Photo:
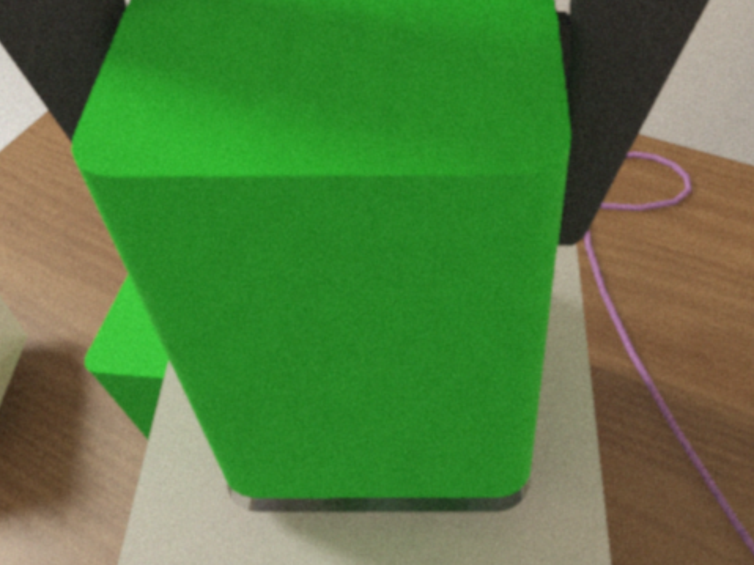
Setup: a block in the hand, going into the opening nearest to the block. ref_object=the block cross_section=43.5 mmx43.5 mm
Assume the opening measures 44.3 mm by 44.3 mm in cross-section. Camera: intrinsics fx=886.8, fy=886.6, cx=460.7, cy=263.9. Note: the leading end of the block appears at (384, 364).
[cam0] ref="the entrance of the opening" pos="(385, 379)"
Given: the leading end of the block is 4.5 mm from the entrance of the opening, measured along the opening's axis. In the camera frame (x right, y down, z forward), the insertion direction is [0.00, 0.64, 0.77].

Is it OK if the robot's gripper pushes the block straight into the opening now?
Yes. It's lined up and straight, so slide it straight in.

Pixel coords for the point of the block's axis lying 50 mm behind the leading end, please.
(351, 116)

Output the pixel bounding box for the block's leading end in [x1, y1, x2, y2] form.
[218, 255, 533, 498]

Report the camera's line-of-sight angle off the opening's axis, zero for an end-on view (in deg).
32°

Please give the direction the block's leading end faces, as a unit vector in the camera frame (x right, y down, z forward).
[0.01, 0.64, 0.77]

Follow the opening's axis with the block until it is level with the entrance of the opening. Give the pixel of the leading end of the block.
(386, 380)

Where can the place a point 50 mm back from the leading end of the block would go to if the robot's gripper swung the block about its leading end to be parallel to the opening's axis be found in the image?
(354, 115)

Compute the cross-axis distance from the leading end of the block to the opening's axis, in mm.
0.3 mm
